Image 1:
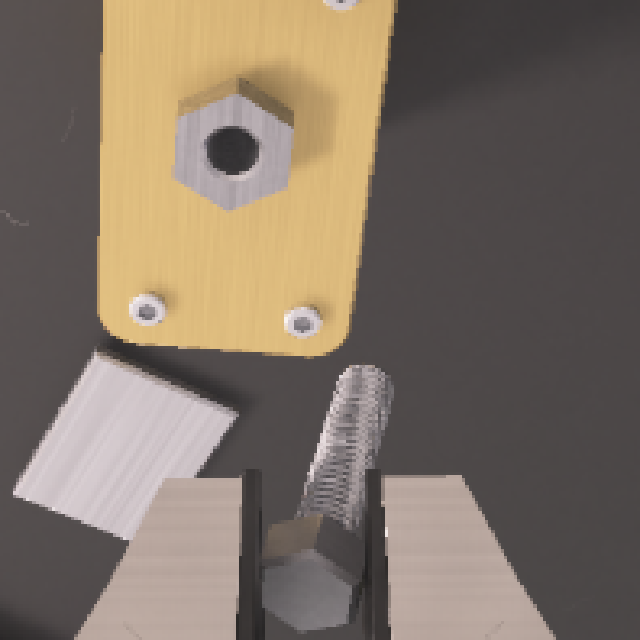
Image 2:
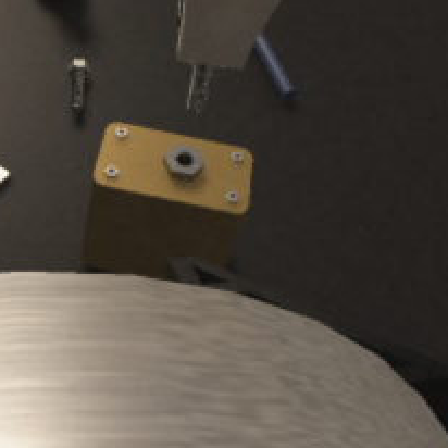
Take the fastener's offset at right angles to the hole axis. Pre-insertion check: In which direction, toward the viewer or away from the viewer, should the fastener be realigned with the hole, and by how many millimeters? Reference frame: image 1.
Toward the viewer, 2.5 mm
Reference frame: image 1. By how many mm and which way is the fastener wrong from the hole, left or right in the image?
12.5 mm right
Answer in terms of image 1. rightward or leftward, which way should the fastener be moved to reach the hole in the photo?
leftward
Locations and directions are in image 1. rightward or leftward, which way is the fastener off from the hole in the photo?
rightward
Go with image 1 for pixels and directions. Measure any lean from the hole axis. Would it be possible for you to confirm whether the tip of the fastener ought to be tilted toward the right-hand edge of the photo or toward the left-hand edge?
It ought to be tilted toward the left-hand edge.
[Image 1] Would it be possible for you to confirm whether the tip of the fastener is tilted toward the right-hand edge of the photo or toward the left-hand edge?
It is tilted toward the right-hand edge.
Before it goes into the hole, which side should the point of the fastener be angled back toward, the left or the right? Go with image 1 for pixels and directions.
It should be angled back toward the left.
